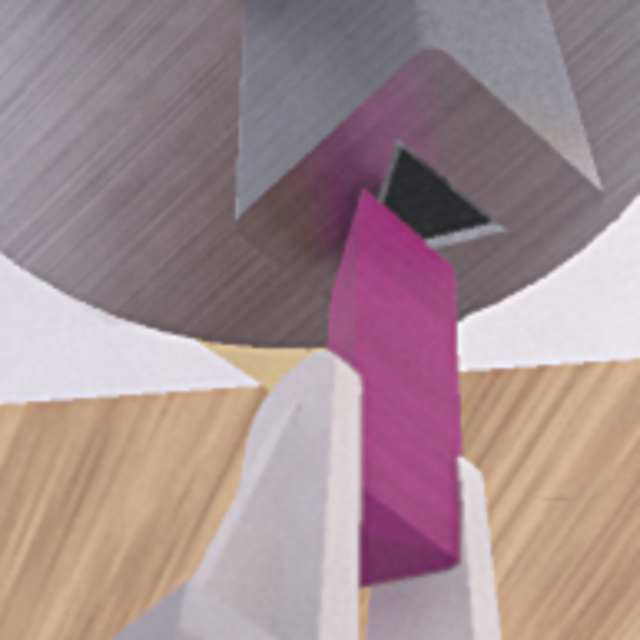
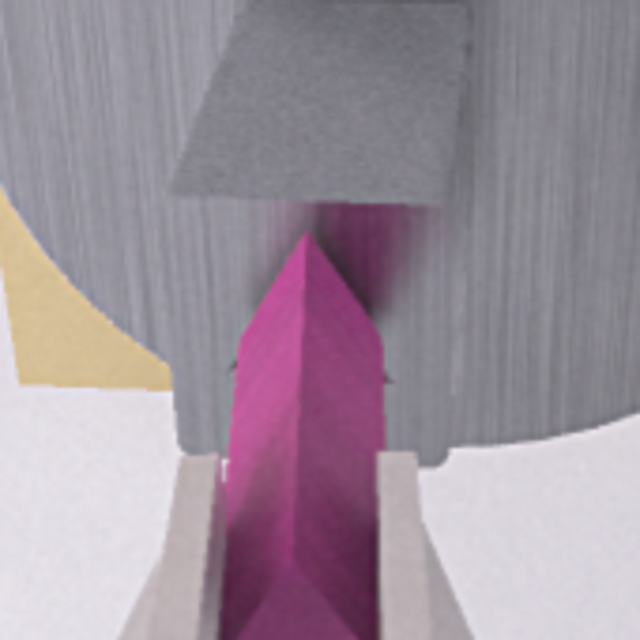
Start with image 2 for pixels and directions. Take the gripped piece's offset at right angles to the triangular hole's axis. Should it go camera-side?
No.
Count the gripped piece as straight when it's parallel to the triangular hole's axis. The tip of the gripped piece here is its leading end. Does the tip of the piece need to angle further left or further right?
Further right
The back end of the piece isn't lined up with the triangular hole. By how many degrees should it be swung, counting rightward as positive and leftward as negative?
-6°
